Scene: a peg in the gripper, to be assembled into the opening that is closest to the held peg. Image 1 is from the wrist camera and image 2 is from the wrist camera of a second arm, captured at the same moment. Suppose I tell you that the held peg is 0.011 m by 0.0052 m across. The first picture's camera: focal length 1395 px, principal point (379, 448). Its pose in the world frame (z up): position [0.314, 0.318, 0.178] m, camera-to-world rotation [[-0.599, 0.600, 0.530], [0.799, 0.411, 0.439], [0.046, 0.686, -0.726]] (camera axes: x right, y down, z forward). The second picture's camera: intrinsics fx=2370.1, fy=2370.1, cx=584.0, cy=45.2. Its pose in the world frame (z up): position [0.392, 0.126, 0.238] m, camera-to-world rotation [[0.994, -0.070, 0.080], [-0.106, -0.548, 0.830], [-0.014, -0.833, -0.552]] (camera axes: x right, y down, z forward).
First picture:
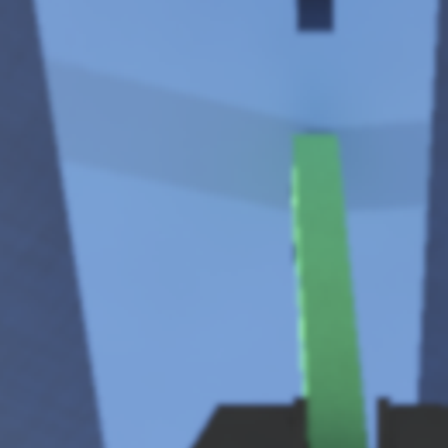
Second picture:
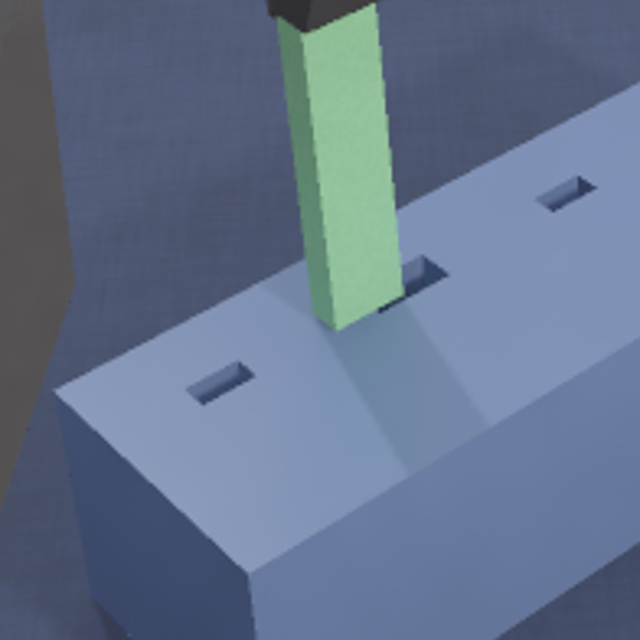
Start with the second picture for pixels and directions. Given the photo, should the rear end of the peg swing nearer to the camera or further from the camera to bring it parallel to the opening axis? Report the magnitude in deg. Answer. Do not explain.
1 degree nearer
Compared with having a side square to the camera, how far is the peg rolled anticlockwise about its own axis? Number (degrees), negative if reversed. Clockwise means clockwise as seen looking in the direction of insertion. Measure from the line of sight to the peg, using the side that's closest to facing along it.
33
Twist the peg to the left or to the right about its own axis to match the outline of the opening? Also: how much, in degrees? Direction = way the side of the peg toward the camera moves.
0 degrees
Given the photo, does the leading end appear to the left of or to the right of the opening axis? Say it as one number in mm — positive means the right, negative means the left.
-5.9
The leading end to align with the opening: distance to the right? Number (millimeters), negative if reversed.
5.9
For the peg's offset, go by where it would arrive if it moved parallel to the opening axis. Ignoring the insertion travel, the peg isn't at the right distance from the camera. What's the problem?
It's too close to the camera.
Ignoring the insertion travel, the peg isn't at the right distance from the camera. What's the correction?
Move it farther from the camera.
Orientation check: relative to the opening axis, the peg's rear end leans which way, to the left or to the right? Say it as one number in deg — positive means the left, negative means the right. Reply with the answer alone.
1
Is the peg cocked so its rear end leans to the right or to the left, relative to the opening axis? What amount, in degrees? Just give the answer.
1 degree left
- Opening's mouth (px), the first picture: (317, 225)
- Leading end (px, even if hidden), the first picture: (315, 173)
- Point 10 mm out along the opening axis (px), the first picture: (318, 274)
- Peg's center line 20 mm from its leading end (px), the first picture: (322, 275)
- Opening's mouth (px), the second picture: (401, 283)
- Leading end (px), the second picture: (358, 307)
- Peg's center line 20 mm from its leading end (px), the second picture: (345, 183)
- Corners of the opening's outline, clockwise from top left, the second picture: (352, 292), (422, 254), (450, 274), (380, 313)
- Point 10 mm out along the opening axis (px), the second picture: (397, 224)
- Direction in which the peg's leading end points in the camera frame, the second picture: [0.03, 0.84, 0.53]
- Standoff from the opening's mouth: 0.2 mm
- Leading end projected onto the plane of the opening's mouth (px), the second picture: (358, 308)
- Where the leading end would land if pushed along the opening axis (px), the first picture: (315, 172)
